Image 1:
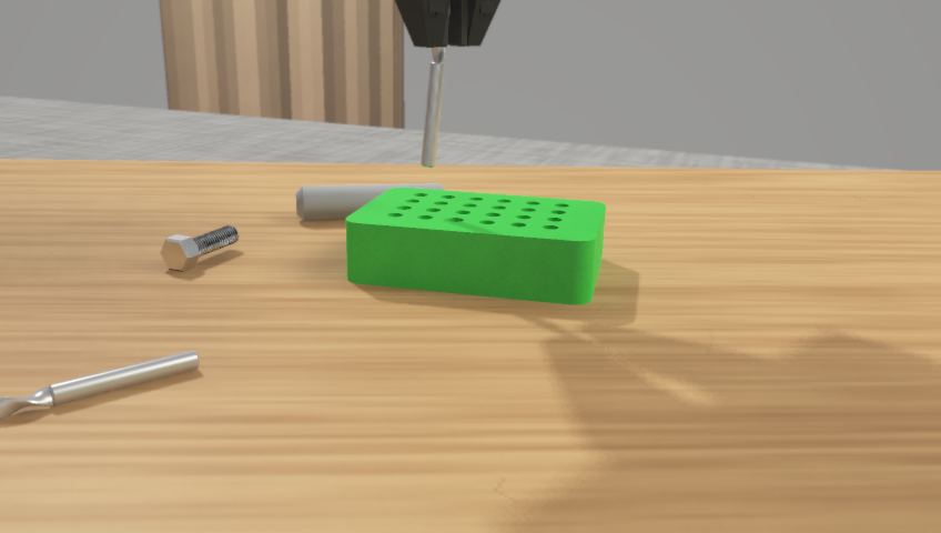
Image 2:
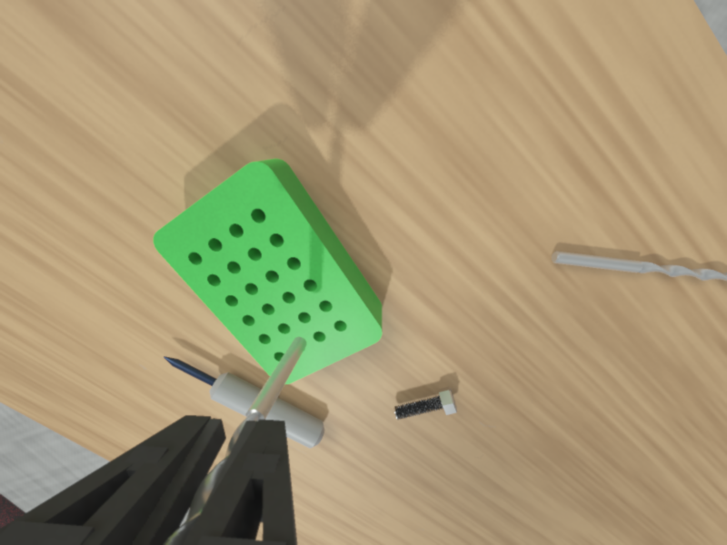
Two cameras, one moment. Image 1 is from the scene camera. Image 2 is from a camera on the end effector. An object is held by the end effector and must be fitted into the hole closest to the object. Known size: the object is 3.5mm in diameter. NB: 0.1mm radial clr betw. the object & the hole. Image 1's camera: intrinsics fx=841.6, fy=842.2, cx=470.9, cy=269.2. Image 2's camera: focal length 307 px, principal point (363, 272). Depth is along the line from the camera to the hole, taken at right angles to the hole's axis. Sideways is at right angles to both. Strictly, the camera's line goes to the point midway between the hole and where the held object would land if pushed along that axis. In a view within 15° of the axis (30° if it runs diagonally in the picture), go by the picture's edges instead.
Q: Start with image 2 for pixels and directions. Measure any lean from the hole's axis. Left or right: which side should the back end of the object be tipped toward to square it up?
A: Right
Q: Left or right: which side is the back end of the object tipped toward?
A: Left
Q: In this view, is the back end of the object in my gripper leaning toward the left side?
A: Yes
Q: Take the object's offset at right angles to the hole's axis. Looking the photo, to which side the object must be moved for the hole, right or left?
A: Left
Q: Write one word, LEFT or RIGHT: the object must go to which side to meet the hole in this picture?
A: LEFT
